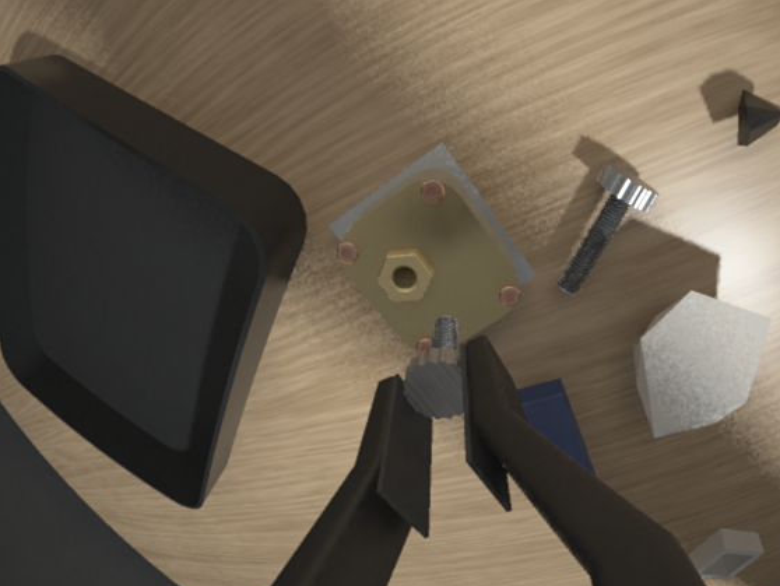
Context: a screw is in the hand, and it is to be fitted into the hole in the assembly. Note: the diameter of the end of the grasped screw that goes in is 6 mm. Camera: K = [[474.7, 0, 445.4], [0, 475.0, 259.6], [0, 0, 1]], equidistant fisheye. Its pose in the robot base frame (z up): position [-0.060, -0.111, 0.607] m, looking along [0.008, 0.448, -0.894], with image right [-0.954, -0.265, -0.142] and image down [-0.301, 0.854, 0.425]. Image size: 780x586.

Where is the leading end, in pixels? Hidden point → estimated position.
(446, 325)
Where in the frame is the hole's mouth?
(404, 278)
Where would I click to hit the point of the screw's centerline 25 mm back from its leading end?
(440, 387)
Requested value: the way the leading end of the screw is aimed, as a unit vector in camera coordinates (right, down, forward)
[0.05, -0.36, 0.93]
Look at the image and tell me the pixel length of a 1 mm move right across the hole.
3.4
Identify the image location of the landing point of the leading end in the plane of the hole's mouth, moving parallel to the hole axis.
(449, 278)
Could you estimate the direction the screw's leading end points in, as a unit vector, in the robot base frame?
[0.07, 0.09, -0.99]
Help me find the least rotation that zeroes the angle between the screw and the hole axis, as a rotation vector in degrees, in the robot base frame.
[1, -1, 0]
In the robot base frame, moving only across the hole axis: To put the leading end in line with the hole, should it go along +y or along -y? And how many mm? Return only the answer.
+y, 4 mm
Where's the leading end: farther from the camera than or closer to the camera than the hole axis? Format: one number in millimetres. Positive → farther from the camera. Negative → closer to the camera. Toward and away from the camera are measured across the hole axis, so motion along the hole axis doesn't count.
-3
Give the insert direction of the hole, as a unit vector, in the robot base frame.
[0.08, 0.11, -0.99]
